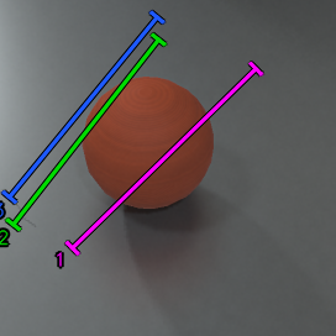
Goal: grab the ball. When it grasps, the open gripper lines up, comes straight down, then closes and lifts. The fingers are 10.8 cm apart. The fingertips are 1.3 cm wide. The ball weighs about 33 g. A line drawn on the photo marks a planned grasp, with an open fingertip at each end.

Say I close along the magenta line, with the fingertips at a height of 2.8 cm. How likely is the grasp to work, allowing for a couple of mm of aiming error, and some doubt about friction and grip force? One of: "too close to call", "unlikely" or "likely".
likely
